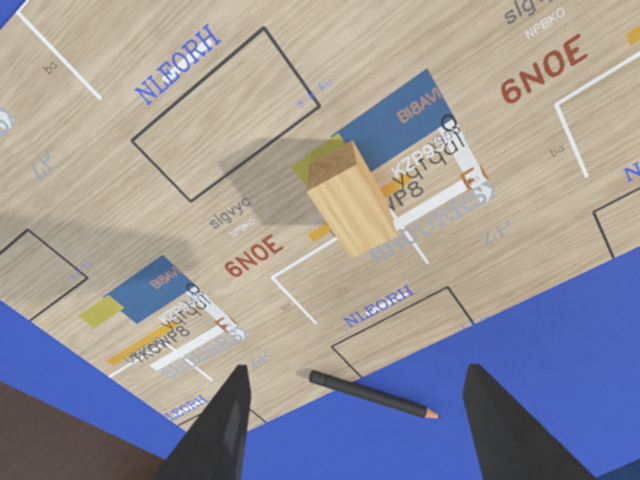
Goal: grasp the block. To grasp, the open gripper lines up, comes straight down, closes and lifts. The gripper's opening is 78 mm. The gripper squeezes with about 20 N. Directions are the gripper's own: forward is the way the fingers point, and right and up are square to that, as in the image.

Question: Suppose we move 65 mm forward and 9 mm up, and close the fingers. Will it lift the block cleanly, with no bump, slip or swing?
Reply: No
